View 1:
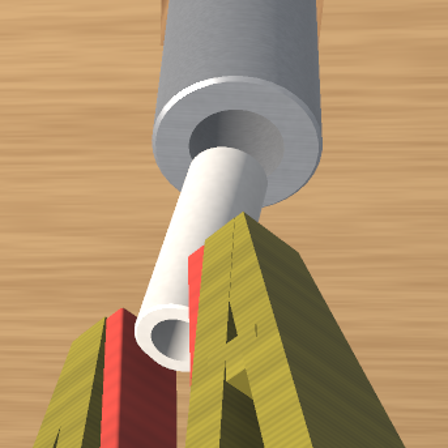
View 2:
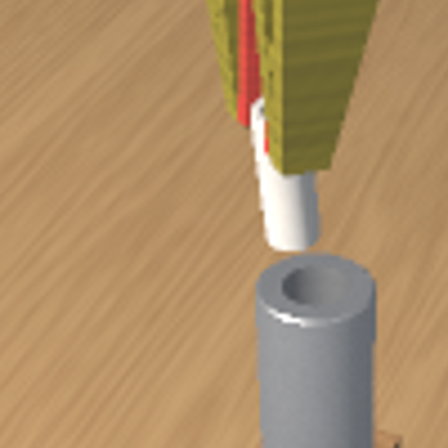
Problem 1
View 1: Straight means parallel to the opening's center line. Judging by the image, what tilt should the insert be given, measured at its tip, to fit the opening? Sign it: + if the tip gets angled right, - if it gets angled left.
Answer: -9.0°

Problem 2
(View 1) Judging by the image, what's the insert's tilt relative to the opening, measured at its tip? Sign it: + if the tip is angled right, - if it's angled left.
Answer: 9.0°

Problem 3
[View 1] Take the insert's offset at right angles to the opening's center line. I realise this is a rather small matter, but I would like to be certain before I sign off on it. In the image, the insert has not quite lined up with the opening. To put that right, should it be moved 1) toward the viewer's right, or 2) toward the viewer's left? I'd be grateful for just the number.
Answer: 1

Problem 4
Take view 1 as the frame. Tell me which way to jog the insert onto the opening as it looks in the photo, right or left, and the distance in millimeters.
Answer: Right, 1 millimeter

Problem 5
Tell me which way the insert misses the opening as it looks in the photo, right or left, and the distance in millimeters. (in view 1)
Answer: Left, 1 millimeter

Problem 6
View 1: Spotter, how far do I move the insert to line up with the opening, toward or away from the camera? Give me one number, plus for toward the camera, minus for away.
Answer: -3 mm

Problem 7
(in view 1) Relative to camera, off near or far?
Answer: Near

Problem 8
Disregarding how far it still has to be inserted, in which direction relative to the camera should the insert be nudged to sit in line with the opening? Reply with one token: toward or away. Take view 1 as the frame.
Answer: away
